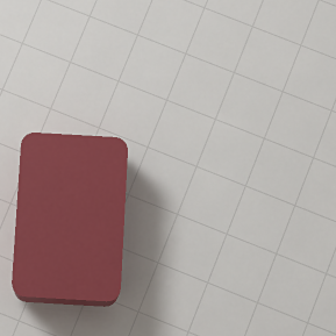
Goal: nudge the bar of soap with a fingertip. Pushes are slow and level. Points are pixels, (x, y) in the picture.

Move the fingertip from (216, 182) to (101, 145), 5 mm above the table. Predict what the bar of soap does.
It slides, and turns counterclockwise by about 25° (seen from above).
